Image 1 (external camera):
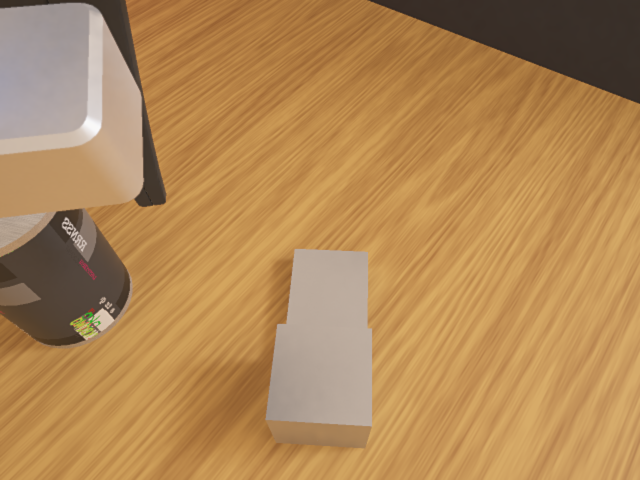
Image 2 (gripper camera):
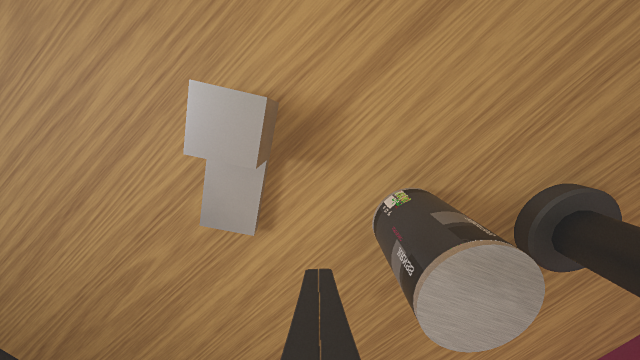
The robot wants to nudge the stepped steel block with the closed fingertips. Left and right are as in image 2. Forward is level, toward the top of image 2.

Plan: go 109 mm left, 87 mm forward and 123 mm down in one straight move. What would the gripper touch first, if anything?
The stepped steel block
